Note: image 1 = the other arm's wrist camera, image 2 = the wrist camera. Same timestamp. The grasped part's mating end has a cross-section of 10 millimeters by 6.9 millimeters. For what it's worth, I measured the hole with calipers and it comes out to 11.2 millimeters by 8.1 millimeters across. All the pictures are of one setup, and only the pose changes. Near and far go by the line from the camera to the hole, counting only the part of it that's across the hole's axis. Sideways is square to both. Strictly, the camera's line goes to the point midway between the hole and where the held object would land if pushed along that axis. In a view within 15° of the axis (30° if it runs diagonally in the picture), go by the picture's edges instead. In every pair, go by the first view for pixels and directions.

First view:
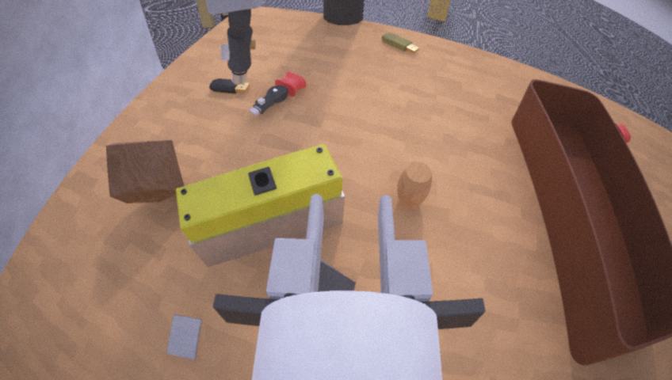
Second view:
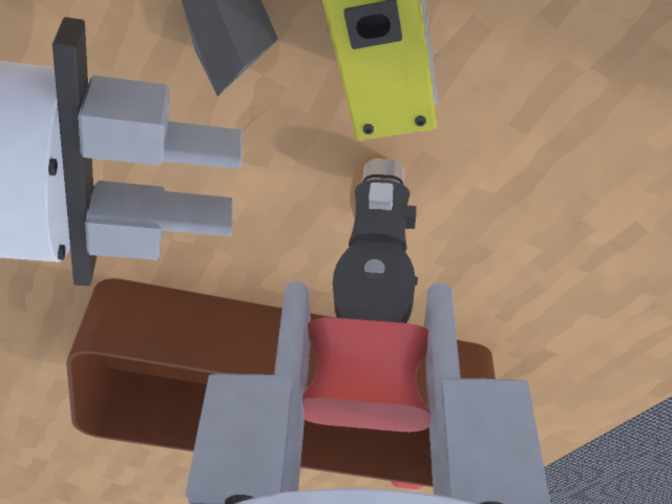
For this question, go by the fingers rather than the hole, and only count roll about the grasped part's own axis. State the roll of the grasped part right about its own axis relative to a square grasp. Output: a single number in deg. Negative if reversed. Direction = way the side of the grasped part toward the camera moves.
0.4
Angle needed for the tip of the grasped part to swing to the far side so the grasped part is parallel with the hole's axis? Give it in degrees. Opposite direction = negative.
-5.5
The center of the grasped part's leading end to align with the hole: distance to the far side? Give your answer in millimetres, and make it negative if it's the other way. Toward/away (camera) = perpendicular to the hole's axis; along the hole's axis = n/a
-3

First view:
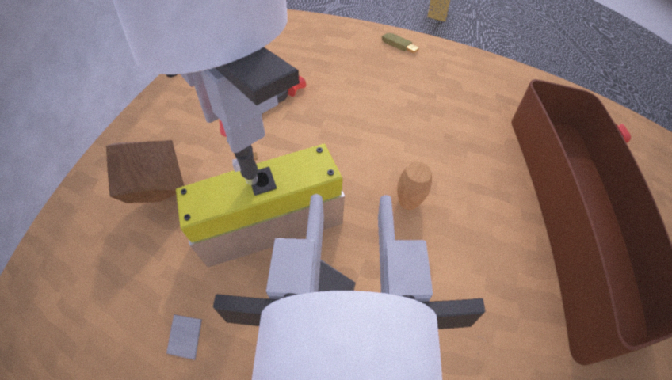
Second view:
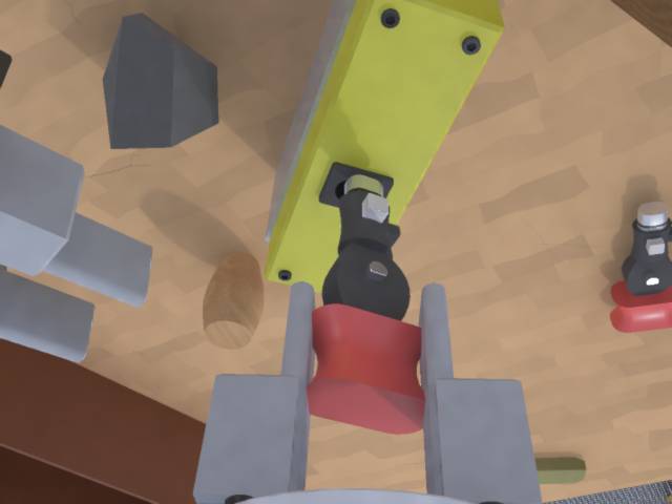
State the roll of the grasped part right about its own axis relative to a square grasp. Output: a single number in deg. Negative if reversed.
-25.4
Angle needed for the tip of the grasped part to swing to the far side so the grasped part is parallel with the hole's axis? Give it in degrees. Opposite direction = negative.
1.5

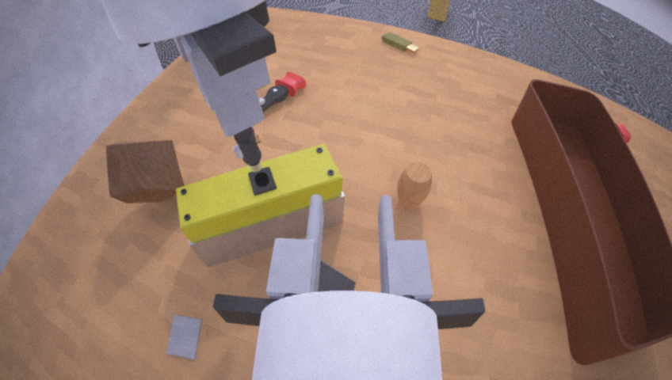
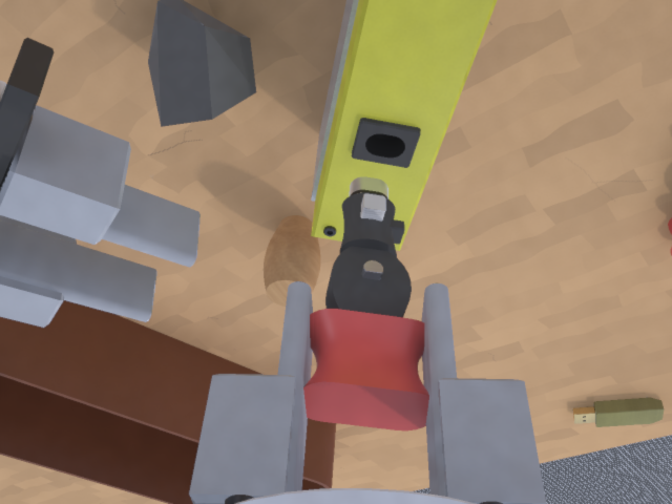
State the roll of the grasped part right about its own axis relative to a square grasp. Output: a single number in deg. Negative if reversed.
-10.7
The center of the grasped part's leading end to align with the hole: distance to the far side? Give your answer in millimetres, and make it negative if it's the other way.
4

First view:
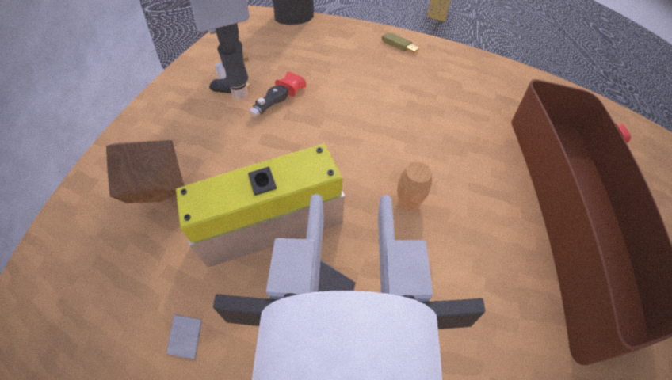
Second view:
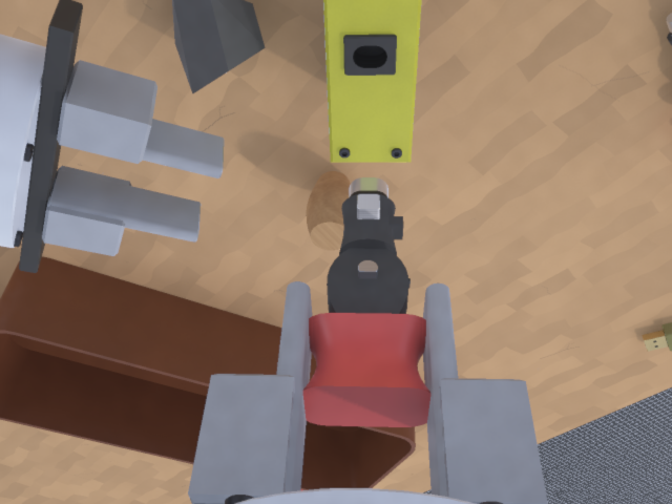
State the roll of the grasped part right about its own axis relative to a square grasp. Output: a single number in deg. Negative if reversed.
0.0
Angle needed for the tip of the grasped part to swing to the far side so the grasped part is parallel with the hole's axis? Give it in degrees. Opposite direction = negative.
0.0
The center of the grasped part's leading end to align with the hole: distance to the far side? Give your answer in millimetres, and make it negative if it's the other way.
0

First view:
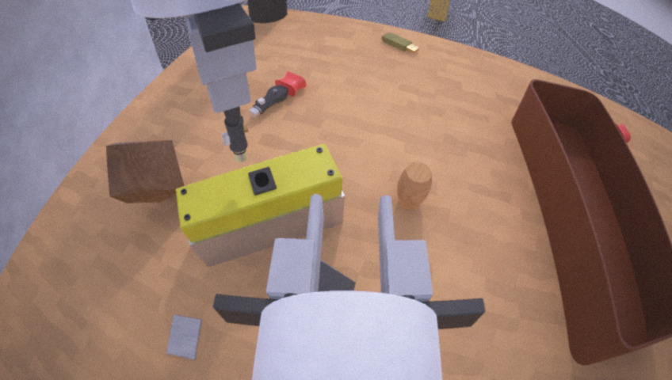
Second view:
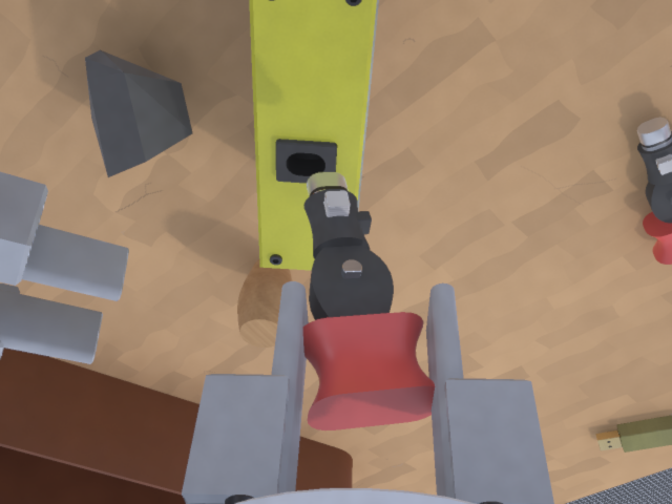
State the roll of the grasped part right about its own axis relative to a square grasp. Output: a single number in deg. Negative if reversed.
-7.4
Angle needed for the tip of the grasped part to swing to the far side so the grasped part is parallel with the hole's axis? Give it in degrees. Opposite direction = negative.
11.9
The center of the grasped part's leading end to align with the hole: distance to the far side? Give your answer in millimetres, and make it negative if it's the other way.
-6
